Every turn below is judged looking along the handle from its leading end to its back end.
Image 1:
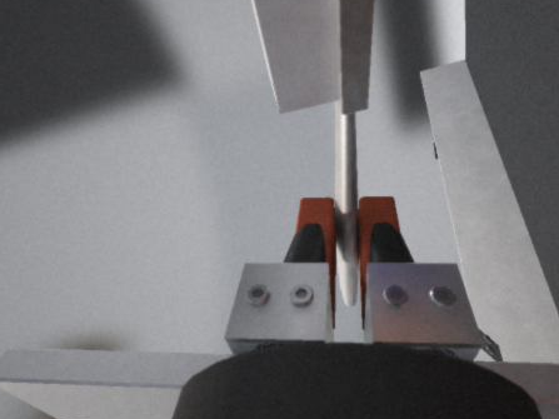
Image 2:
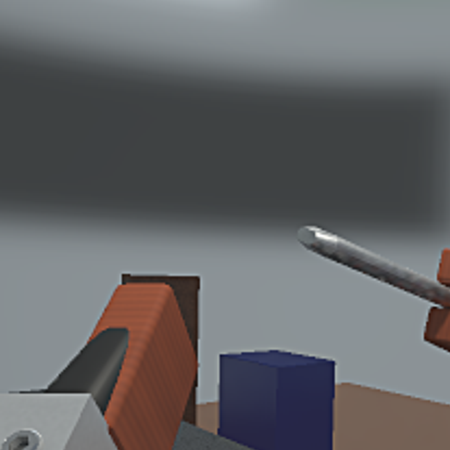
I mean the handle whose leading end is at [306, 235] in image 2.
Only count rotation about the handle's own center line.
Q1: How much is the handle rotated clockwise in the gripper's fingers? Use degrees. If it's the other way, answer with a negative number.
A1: +15.7

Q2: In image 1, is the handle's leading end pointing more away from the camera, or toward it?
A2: away
